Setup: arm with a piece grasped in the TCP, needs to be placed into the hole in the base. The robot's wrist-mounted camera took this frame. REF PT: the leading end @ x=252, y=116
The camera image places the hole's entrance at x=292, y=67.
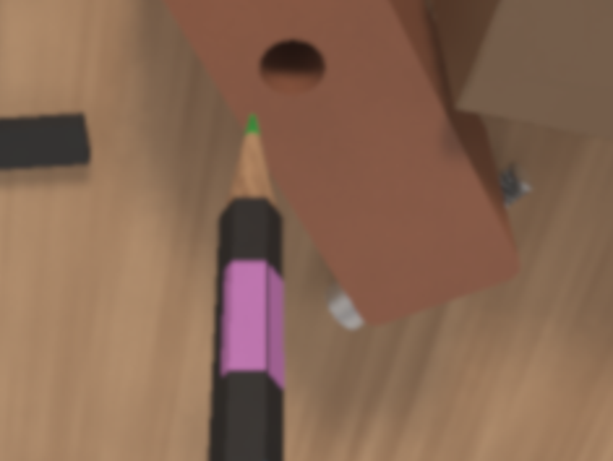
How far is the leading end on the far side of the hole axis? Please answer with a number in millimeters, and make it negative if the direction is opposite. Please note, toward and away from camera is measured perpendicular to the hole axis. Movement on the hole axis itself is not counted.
+2.7

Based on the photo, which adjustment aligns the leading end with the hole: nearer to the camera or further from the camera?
nearer

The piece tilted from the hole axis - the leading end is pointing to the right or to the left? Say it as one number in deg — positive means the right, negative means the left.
+1.1

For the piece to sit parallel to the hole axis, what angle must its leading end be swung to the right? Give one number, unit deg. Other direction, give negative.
-1.1

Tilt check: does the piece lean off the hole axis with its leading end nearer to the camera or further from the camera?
nearer

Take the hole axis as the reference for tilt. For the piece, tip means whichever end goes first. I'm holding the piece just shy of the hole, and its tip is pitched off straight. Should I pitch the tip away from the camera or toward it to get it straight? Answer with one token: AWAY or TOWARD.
AWAY

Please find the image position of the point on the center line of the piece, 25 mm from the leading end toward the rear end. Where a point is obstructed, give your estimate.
x=249, y=258

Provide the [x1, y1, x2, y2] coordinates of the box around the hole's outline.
[258, 39, 325, 94]

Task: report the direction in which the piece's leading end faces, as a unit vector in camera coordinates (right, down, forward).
[-0.02, -0.65, 0.76]

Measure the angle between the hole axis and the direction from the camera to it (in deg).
34.1

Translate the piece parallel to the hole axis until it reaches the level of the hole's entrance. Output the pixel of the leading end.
x=252, y=84

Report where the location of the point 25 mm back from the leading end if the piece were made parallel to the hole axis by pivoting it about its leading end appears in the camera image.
x=253, y=243
